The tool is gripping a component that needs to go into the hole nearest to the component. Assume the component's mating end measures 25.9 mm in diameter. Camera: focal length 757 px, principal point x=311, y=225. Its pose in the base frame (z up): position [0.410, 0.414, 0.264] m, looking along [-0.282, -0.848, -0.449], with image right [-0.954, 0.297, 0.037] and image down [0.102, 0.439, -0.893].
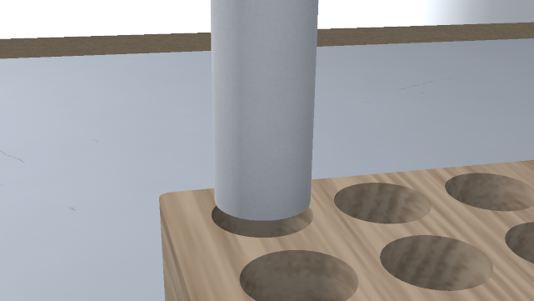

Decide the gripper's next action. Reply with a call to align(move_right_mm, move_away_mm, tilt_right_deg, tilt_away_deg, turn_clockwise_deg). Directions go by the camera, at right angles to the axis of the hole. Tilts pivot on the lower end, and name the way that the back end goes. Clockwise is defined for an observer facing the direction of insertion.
align(0.0, 0.4, 0, 0, 0)

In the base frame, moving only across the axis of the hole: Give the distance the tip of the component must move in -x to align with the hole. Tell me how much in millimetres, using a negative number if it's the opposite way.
+0.1

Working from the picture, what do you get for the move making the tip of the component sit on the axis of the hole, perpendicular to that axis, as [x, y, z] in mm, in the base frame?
[-0.1, -0.4, 0.0]

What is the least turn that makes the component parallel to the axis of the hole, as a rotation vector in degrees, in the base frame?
[0, 0, 0]

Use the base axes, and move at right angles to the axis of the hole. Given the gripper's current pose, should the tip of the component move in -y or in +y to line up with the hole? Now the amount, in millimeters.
-y, 0.4 mm
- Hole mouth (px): x=262, y=214
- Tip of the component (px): x=262, y=202
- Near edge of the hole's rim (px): x=262, y=237
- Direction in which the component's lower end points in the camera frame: [-0.04, 0.89, 0.45]
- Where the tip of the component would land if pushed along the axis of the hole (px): x=262, y=214
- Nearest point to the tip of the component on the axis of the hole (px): x=262, y=202
